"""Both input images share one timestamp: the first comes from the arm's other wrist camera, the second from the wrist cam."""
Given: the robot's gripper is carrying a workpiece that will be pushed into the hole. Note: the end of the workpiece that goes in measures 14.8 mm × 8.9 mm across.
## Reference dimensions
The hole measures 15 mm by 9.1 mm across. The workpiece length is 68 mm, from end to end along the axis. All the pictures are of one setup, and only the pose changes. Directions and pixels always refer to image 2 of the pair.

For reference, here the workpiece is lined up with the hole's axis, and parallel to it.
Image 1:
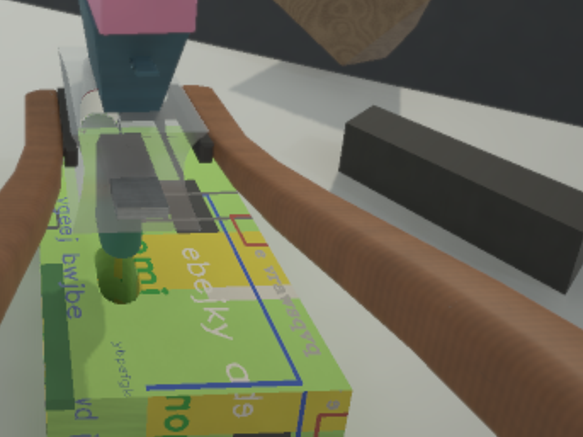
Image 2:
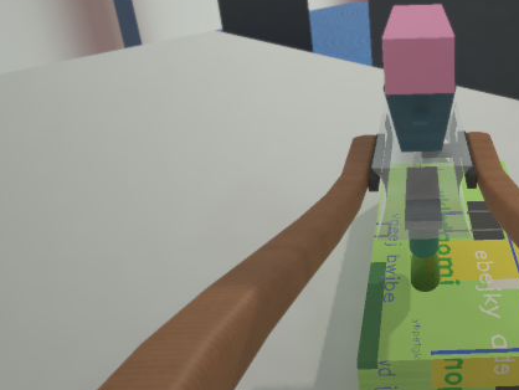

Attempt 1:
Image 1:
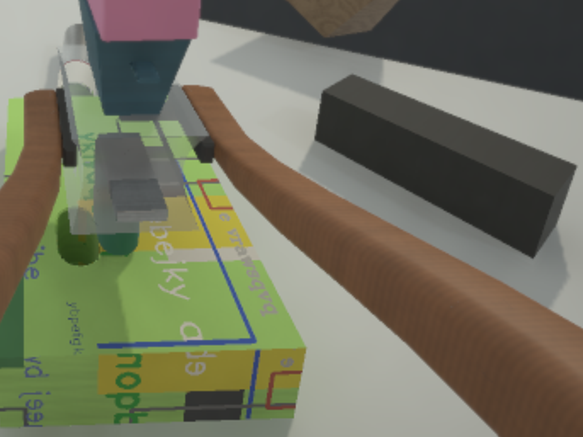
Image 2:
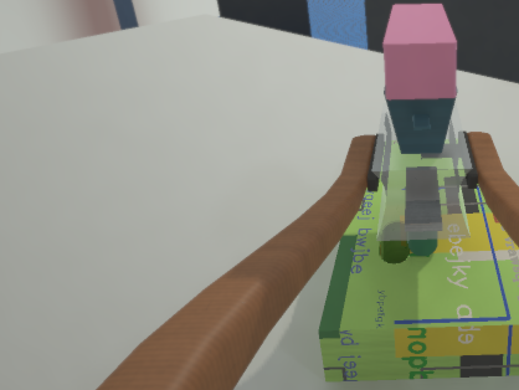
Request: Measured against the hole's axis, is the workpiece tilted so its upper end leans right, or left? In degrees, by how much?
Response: 0°
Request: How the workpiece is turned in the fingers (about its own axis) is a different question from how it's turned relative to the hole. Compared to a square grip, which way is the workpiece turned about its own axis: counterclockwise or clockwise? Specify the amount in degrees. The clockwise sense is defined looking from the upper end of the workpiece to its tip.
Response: 0°
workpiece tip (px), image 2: (422, 236)
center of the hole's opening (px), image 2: (395, 240)

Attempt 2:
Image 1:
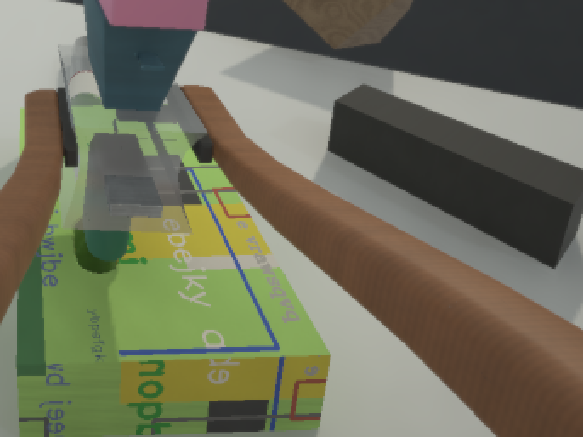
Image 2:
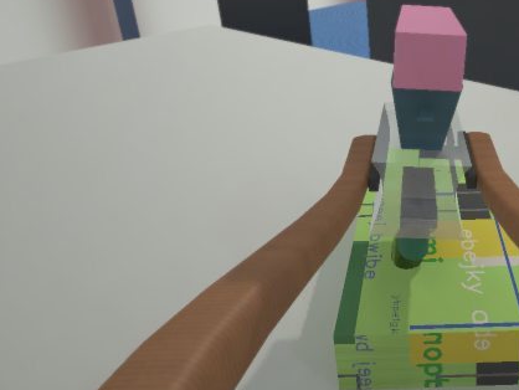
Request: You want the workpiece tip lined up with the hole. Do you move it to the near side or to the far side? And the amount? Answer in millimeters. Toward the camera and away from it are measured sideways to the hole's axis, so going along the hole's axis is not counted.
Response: far side, 1.0 mm
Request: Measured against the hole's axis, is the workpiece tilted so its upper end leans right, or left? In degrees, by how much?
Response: right, 5°
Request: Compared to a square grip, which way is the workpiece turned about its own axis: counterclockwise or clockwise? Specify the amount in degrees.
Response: 0°
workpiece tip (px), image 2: (413, 240)
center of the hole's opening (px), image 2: (407, 246)

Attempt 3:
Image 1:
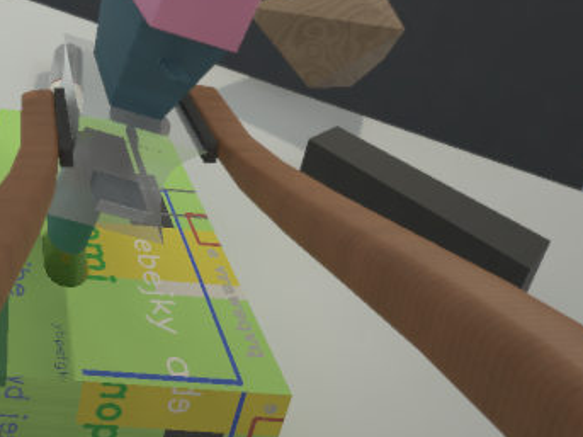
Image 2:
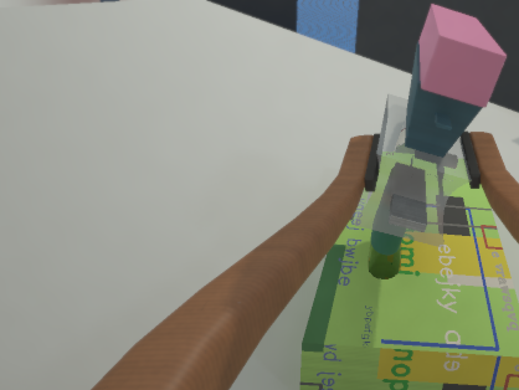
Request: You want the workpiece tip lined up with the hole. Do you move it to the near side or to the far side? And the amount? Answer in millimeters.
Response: near side, 2.0 mm
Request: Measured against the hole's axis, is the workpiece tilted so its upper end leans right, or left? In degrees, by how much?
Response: right, 12°
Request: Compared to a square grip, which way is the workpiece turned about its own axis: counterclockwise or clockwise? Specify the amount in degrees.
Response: 0°
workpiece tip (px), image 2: (385, 234)
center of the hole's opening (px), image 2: (385, 255)

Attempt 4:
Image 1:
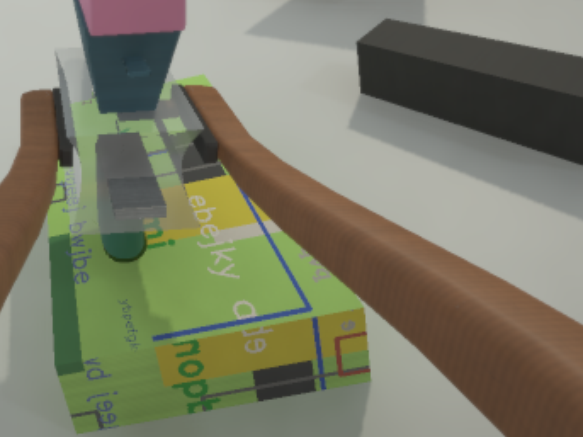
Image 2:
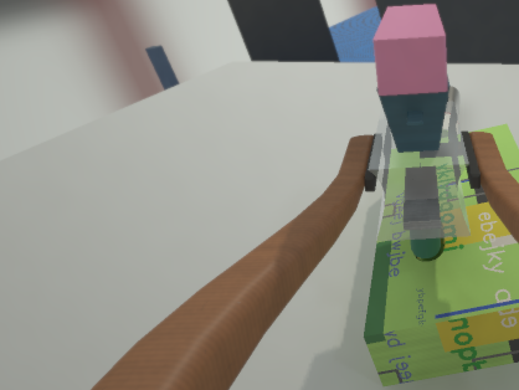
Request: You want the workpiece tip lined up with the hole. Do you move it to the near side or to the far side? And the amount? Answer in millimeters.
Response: far side, 1.6 mm
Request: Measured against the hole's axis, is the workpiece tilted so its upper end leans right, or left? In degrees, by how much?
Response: right, 11°
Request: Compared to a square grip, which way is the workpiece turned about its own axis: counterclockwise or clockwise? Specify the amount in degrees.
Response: 0°
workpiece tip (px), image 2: (425, 238)
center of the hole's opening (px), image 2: (429, 238)

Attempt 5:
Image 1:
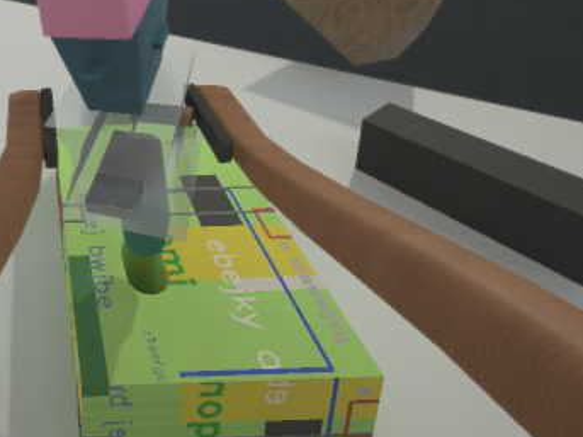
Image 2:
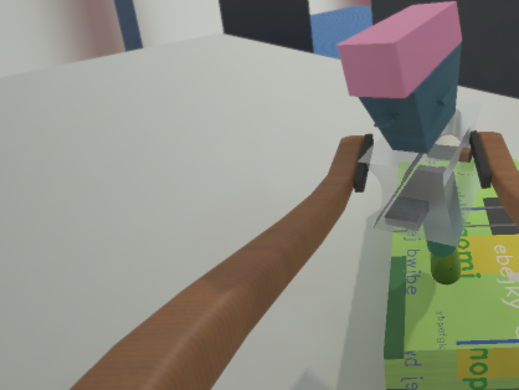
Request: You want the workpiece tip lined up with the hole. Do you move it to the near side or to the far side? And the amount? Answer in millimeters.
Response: far side, 1.6 mm
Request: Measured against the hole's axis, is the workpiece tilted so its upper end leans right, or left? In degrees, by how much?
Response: left, 8°
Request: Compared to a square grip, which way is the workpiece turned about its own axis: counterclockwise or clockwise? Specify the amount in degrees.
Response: clockwise, 25°
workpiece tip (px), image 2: (446, 237)
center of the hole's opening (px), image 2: (445, 261)
